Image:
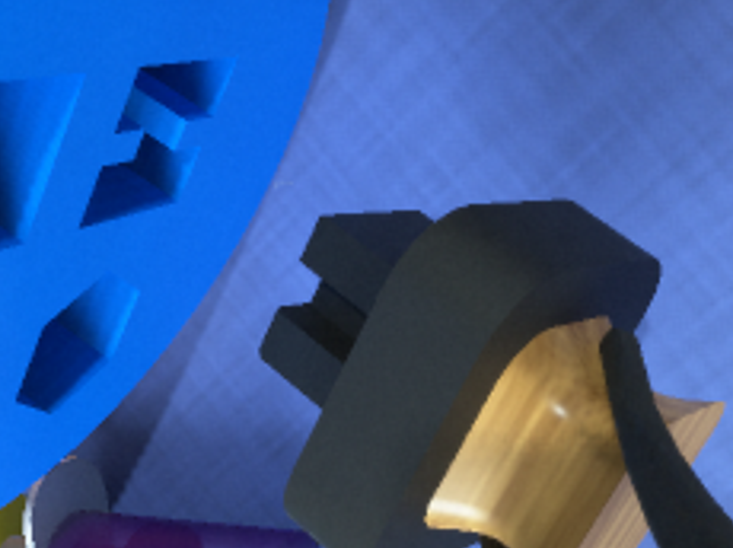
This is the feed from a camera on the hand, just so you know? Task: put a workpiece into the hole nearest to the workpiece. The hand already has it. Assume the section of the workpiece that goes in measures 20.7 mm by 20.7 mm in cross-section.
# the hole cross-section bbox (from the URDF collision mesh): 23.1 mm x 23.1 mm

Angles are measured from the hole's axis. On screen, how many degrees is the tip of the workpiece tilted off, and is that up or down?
4°, up
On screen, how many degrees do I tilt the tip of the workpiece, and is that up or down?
4°, down
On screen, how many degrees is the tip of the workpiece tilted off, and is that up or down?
4°, up
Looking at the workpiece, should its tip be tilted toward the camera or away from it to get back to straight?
toward
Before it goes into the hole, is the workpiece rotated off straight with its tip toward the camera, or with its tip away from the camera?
It's rotated with its tip away from the camera.
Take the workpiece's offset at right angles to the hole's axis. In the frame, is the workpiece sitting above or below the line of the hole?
Below
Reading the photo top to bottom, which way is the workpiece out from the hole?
Toward the bottom
